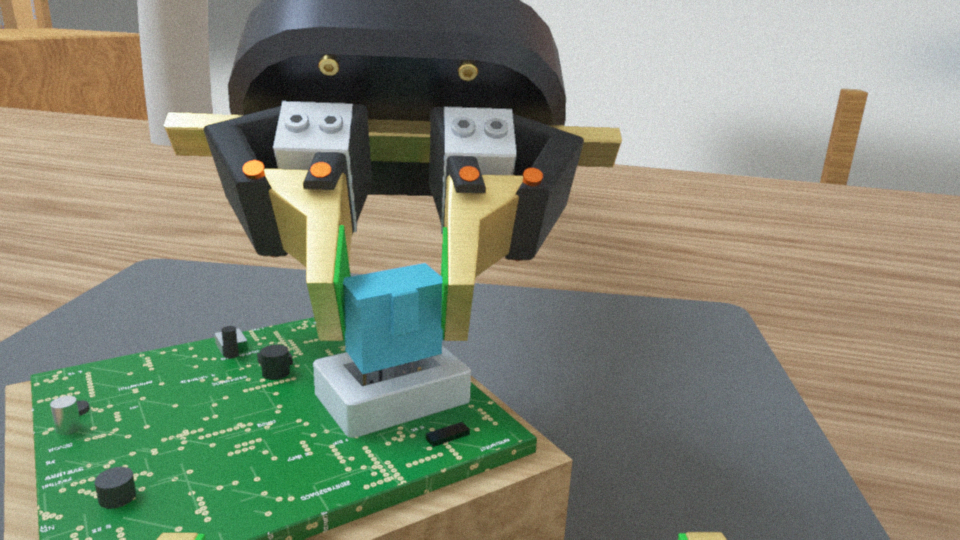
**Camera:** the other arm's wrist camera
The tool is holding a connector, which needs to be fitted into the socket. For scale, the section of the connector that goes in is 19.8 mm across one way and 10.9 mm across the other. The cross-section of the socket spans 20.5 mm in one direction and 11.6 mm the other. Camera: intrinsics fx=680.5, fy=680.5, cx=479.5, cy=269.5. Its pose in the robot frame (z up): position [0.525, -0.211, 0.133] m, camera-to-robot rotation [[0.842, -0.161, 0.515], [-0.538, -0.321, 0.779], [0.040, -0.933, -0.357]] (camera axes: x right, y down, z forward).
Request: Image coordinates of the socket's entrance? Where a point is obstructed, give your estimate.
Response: [392, 365]
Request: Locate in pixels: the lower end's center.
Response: [393, 353]
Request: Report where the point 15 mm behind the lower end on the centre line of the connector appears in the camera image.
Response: [393, 296]
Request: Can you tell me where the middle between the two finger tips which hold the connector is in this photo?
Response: [392, 313]
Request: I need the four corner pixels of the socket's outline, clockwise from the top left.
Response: [342, 364], [418, 345], [441, 365], [362, 386]
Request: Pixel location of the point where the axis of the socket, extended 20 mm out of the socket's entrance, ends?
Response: [391, 287]
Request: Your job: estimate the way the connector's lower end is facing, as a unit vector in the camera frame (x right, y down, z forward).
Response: [-0.05, 0.91, 0.41]
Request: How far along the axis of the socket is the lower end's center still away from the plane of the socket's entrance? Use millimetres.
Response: 4 mm
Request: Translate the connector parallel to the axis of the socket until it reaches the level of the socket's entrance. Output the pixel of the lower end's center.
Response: [394, 367]
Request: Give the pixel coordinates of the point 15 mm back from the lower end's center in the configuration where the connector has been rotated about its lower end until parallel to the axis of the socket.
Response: [393, 294]
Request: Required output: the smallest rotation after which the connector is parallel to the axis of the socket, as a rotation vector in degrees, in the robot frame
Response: [-3, 2, 0]
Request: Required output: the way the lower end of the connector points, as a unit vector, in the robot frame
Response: [0.03, 0.06, -1.00]
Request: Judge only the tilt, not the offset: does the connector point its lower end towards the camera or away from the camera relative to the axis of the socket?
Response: away
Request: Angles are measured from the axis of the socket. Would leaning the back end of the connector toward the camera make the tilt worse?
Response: Yes
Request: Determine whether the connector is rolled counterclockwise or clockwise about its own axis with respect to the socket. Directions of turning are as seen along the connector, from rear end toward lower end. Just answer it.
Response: clockwise
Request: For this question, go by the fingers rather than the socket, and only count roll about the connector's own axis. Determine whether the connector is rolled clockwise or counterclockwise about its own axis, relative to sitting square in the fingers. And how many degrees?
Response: counterclockwise, 26°
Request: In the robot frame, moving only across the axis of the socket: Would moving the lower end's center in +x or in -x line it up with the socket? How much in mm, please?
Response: 0 mm
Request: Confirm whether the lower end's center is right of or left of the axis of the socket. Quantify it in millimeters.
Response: 0 mm
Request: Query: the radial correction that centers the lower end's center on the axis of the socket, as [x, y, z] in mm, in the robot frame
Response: [0.1, 1.1, 0.0]
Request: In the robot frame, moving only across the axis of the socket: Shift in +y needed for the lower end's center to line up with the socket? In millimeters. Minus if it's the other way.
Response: 1
